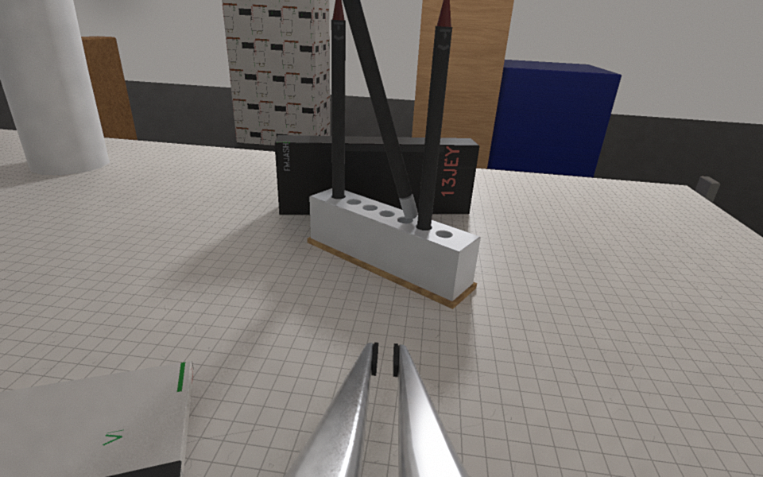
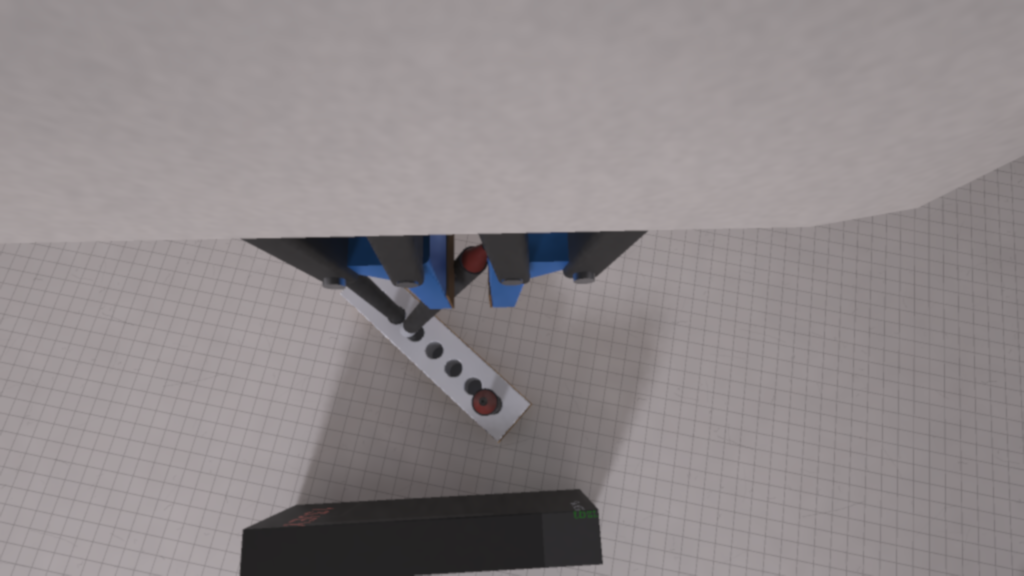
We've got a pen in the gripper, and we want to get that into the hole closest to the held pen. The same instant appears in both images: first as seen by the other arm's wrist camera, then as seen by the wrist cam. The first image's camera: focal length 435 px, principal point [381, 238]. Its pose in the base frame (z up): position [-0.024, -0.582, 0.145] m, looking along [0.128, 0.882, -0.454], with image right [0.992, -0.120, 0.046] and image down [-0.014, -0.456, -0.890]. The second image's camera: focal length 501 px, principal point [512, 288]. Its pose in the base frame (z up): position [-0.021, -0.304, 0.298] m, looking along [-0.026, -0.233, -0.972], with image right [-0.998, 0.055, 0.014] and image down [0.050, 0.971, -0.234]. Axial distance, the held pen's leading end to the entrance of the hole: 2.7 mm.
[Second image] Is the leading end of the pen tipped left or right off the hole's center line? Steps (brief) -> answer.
Leading end at [407, 329]
50 mm back along its center line: [423, 312]
If it were straight, that would be at [385, 311]
The difference has a component of 37.4 px right
At about 2.35 px/mm, that's 37.4 / 2.35 = 15.9 mm
Its rear end leans asin(15.9 / 50) = 19° that way, so its leading end points left
=> left
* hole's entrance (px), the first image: [404, 220]
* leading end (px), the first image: [411, 217]
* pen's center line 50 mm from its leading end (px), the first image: [389, 138]
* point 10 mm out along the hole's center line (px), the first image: [406, 204]
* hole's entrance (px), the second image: [415, 332]
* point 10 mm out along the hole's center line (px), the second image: [412, 329]
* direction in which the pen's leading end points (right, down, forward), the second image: [-0.33, 0.22, 0.92]
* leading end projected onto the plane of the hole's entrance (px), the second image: [408, 330]
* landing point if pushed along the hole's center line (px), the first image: [411, 221]

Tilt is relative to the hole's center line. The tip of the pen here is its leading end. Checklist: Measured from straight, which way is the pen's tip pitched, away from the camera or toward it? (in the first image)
The tip is pitched 3° away from the camera.

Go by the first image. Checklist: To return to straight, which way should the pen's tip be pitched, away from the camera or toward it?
The tip should be pitched 3° toward the camera.

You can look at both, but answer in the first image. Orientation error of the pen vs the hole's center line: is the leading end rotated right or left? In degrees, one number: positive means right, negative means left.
18

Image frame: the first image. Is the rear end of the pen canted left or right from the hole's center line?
left
